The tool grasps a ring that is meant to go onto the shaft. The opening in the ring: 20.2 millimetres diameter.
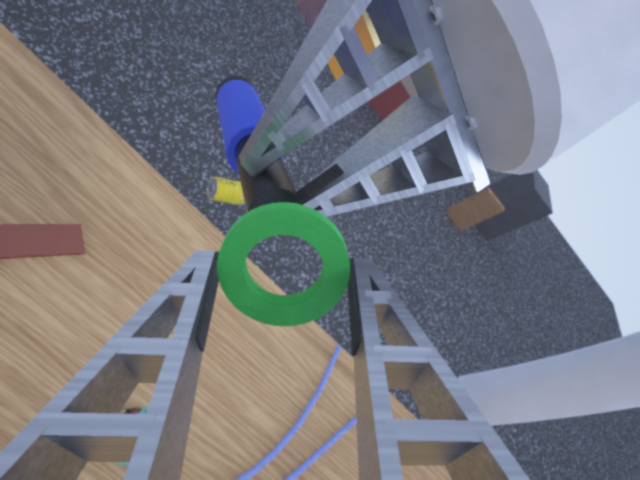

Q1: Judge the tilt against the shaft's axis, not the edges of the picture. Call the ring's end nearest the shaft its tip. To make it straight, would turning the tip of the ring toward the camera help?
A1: Yes
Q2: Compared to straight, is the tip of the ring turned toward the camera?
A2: No
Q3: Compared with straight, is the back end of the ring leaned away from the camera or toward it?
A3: Toward the camera
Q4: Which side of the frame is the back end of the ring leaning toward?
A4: Left
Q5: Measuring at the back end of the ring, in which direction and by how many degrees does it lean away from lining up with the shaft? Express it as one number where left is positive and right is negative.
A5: +10°
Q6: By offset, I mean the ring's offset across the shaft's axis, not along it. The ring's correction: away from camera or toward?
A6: Toward the camera.
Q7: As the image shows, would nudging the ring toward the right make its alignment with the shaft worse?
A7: No
